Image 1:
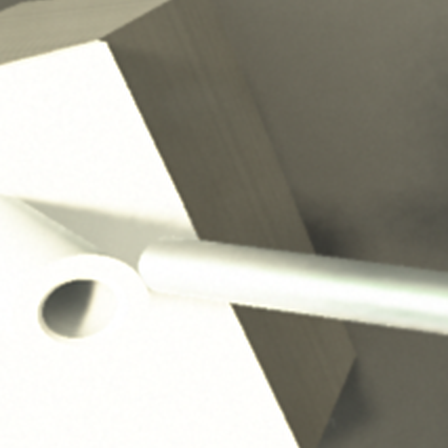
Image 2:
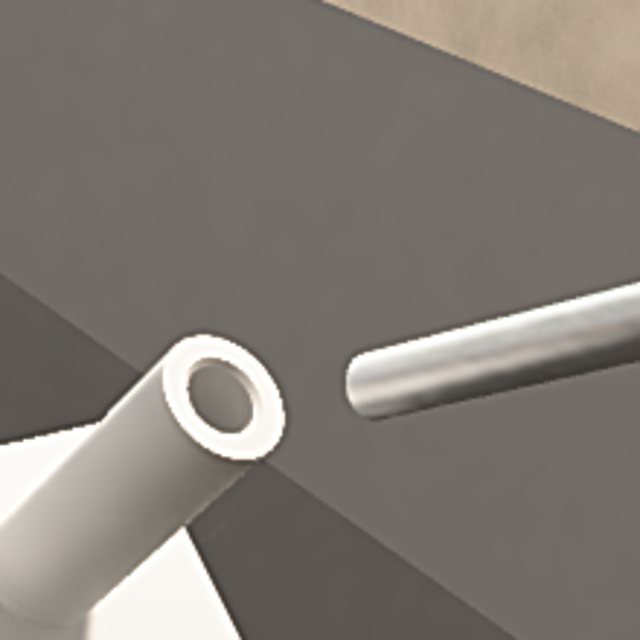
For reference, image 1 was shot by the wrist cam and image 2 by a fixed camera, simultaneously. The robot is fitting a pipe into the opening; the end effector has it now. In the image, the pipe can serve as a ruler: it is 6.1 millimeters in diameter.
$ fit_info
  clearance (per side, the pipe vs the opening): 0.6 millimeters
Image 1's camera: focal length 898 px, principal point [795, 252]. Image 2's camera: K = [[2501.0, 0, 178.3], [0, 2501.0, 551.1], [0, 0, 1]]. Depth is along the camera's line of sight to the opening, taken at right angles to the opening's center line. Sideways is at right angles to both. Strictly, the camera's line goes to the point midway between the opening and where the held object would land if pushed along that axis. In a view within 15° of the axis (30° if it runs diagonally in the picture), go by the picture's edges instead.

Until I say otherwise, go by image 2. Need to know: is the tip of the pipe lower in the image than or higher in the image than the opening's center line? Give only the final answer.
lower
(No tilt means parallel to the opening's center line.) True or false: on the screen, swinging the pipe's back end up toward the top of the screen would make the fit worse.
False
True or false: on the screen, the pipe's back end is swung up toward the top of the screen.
False
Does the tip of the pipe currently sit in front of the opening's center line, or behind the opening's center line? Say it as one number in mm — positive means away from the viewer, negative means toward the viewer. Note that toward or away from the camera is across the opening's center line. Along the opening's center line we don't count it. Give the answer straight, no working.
3.0
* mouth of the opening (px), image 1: [83, 310]
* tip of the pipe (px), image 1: [166, 264]
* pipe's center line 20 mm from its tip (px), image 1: [317, 285]
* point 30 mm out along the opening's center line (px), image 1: [198, 394]
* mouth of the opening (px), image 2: [224, 396]
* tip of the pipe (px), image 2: [372, 386]
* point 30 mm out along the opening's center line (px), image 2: [410, 219]
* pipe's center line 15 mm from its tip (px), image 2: [487, 359]
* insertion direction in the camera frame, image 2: [-0.50, 0.44, 0.74]
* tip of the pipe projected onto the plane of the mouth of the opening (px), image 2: [302, 448]
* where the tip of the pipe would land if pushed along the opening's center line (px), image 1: [124, 240]
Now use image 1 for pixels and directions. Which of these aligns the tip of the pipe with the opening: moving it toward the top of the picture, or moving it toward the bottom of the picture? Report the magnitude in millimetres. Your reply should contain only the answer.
down, 6.7 mm
